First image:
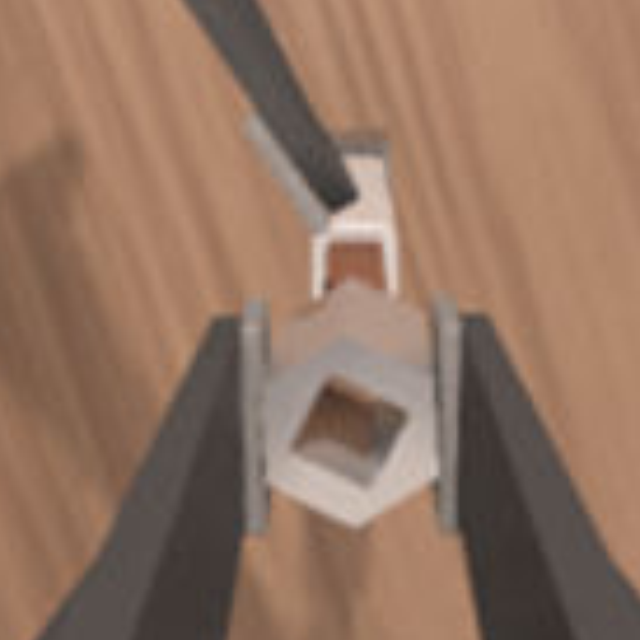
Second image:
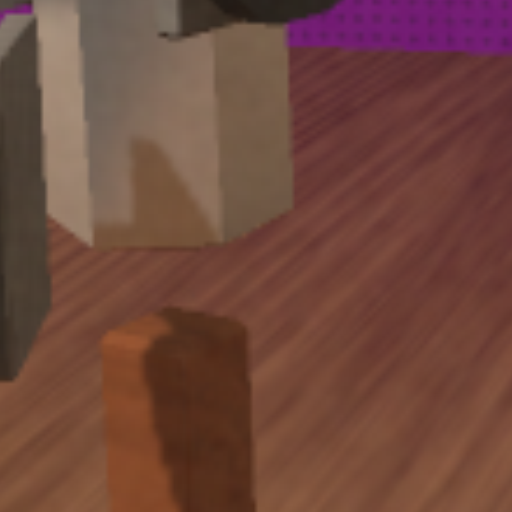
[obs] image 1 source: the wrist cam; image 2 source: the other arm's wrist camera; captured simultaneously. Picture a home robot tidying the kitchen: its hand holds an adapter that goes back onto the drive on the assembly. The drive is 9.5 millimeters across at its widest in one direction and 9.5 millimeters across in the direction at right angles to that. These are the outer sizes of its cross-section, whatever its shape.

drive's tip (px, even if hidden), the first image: [356, 336]
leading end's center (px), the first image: [355, 356]
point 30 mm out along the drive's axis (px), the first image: [357, 402]
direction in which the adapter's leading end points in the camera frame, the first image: [0.02, -0.18, 0.98]
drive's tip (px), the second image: [174, 325]
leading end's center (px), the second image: [170, 213]
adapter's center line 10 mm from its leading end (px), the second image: [164, 102]
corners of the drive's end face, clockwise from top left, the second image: [109, 330], [168, 305], [238, 319], [180, 346]
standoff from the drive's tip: 10.0 mm
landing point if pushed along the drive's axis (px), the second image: [175, 325]
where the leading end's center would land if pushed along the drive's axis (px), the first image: [355, 336]

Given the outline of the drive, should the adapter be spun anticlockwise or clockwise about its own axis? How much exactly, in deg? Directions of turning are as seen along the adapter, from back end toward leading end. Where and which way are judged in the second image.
27.1° anticlockwise

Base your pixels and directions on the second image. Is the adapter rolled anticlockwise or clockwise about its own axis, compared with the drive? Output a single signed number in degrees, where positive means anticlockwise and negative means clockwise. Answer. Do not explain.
-27.1

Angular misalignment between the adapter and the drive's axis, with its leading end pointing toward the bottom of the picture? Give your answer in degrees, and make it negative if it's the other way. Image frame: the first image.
2.4
